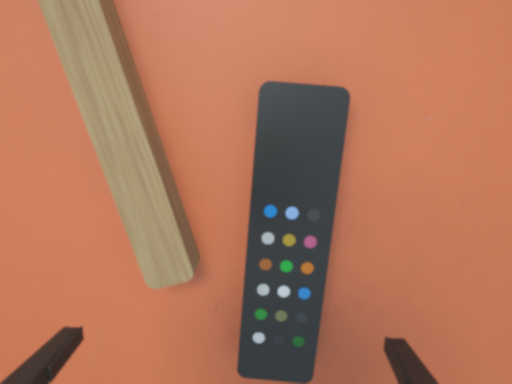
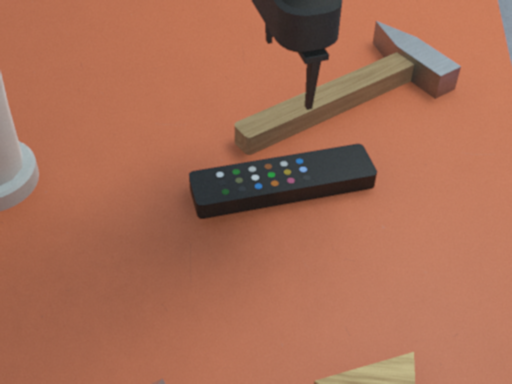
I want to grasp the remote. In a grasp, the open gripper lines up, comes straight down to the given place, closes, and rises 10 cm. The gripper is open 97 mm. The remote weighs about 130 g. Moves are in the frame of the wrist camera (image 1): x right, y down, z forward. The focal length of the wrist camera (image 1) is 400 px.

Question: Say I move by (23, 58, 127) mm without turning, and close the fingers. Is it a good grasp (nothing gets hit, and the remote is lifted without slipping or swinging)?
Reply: Yes

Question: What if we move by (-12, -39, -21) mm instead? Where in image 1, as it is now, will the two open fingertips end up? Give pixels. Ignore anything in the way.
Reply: (5, 217) and (362, 226)
